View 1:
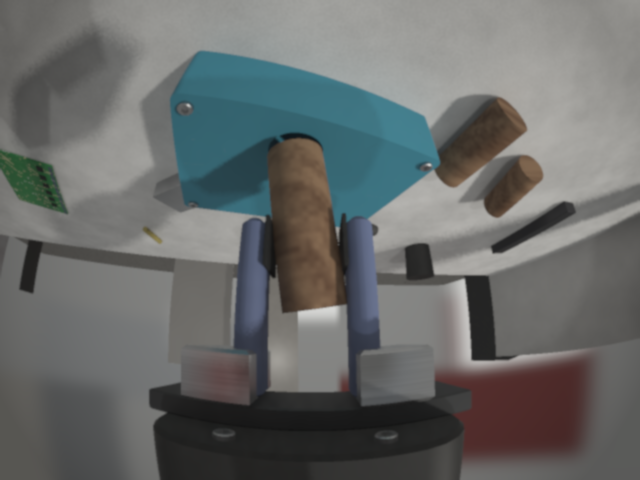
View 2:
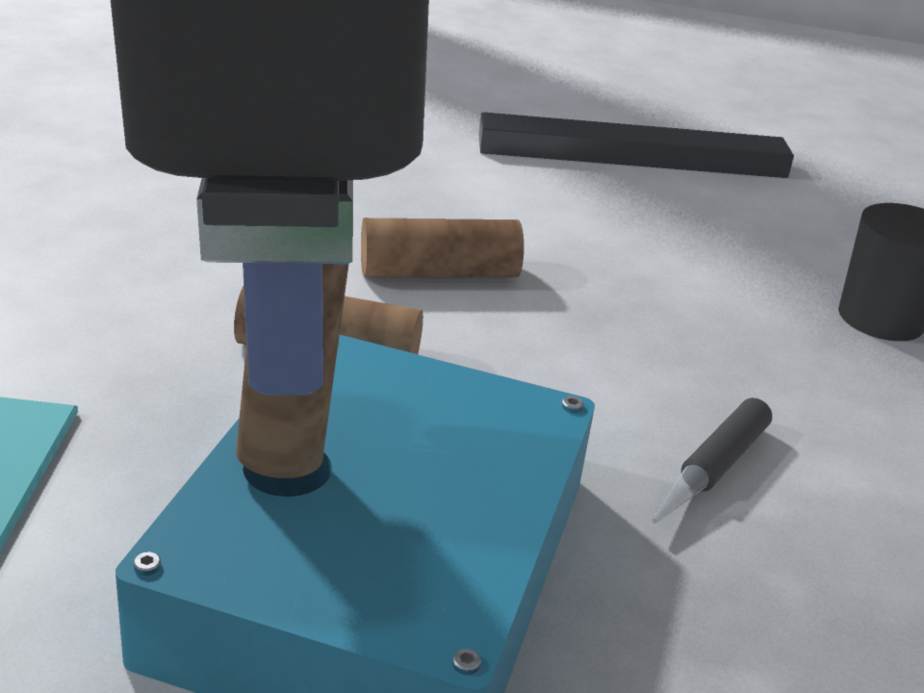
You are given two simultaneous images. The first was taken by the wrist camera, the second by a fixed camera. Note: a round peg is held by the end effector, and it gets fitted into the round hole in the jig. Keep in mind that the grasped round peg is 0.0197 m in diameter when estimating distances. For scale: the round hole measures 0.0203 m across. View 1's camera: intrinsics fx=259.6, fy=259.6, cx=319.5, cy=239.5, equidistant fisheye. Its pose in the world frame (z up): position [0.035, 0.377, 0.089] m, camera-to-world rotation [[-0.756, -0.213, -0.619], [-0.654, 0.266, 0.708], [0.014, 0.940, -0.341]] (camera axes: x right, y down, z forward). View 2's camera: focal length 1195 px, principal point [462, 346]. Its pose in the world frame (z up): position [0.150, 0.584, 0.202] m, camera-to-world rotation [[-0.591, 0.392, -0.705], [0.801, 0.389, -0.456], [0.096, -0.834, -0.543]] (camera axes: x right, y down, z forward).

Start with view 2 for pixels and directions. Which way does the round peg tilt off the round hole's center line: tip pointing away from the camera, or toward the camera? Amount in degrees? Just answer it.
toward, 7°

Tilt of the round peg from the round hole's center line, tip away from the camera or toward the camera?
toward

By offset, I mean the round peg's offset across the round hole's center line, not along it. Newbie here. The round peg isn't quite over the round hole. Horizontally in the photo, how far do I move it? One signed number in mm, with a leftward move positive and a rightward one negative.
-2 mm

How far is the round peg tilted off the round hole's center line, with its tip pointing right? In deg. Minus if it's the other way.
-5

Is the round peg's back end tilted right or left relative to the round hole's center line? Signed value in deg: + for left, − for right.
-5
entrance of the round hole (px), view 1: [295, 151]
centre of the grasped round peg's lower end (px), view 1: [294, 155]
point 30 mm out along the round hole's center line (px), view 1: [292, 225]
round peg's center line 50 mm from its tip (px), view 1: [314, 300]
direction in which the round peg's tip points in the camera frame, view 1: [-0.14, -0.95, 0.26]
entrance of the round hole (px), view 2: [287, 467]
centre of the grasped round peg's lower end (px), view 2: [279, 454]
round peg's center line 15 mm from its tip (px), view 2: [286, 396]
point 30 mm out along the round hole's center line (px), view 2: [289, 359]
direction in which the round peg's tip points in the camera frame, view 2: [-0.16, 0.89, 0.42]
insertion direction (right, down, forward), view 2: [-0.10, 0.83, 0.54]
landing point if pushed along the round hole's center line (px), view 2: [279, 467]
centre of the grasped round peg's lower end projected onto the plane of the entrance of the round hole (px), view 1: [295, 147]
